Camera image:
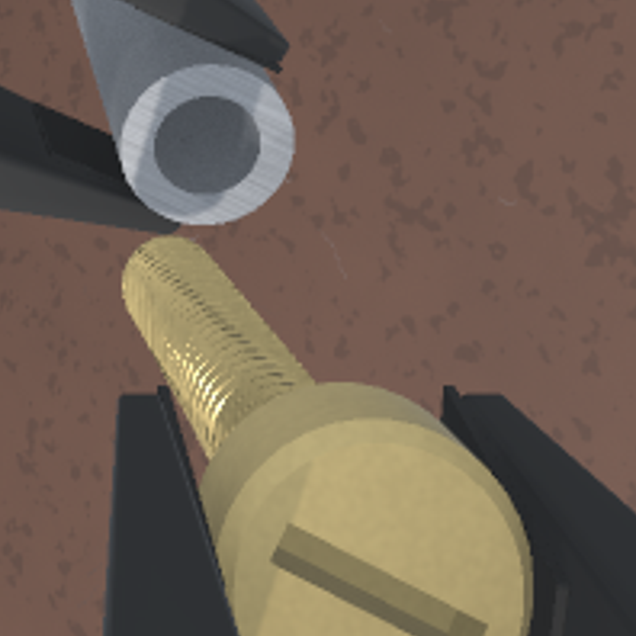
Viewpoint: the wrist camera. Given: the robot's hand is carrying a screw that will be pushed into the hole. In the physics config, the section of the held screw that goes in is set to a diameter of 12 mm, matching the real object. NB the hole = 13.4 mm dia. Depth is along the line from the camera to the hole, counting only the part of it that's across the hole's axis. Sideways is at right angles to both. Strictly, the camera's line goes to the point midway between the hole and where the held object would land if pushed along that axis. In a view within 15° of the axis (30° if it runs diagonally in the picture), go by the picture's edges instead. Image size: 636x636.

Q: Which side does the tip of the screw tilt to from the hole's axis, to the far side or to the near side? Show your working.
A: Tip at (169, 283)
50 mm back along its center line: (281, 449)
If it were straight, that would be at (272, 606)
The difference has a component of 128.7 px to the near side
At about 9.87 px/mm, that's 128.7 / 9.87 = 13.0 mm
Its back end leans asin(13.0 / 50) = 15° that way, so its tip points to the far side
So: far side
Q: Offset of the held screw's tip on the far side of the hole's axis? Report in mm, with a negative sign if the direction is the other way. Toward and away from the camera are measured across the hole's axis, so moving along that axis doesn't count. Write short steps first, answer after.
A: Tip at (169, 283), hole at (207, 145)
Gap along the axis ≈ 9.4 mm
Pushed straight in, it lands at (155, 241)
Its miss has a component of 73.2 px to the far side
Scale that way ≈ 7.23 px/mm
Offset = 73.2 / 7.23 = 10.1 mm
So: 10.1
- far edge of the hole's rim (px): (223, 191)
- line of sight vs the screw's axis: 19°
